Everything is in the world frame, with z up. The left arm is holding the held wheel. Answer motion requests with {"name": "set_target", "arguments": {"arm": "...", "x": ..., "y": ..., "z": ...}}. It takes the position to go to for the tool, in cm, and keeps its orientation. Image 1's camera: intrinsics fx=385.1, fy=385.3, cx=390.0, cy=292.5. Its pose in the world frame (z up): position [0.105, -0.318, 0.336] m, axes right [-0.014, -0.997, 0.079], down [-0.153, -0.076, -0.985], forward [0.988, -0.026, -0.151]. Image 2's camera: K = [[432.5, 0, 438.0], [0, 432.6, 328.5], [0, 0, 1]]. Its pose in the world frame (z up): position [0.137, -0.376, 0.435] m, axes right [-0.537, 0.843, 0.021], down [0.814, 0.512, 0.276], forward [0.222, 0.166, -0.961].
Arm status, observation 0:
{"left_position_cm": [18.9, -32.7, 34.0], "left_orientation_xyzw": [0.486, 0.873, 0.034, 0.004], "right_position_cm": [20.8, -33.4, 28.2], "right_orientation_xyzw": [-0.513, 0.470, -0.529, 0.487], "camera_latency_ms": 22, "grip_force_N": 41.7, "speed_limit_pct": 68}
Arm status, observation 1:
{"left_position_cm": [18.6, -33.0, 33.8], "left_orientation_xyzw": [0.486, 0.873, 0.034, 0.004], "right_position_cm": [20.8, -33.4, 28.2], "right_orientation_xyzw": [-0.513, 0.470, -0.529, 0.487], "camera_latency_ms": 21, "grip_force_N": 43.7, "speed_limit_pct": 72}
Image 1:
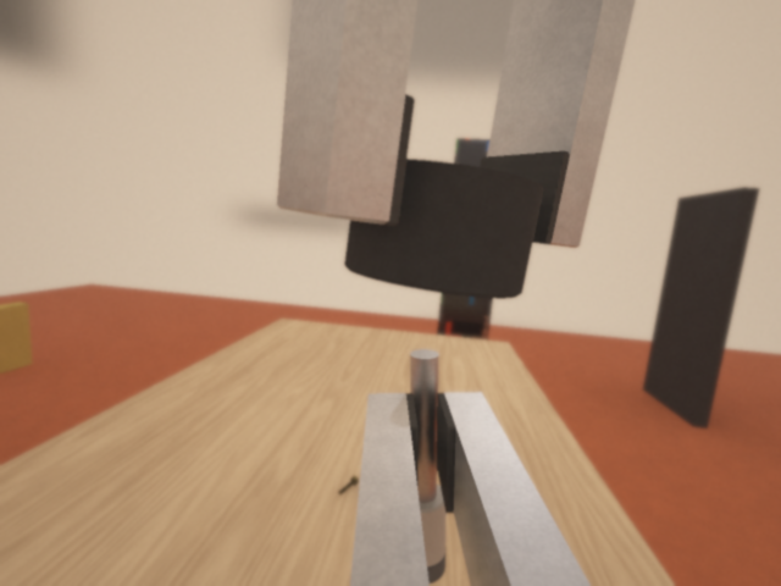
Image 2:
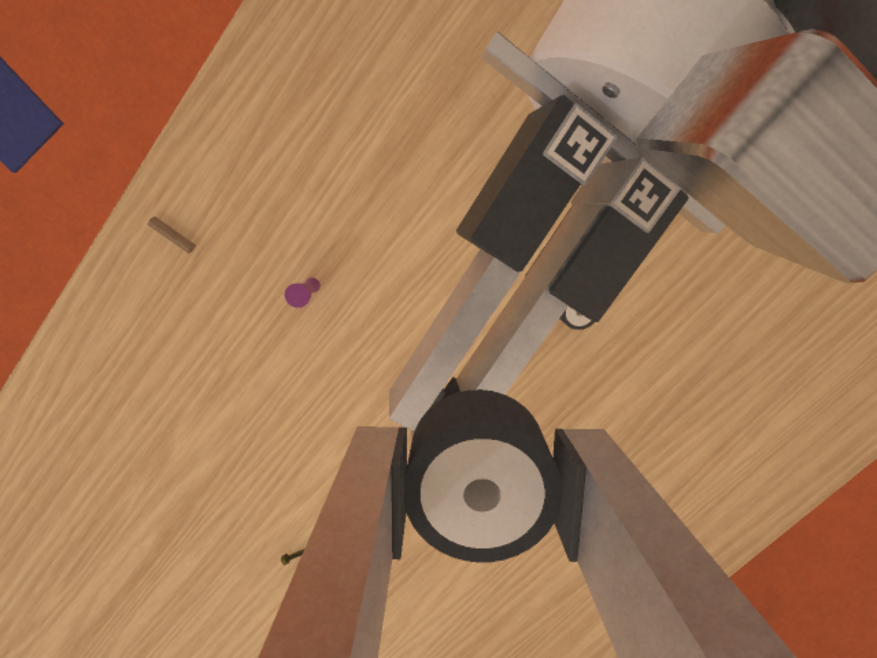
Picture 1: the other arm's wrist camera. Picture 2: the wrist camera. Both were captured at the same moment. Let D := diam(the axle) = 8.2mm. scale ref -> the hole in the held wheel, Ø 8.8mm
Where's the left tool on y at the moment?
-33.0
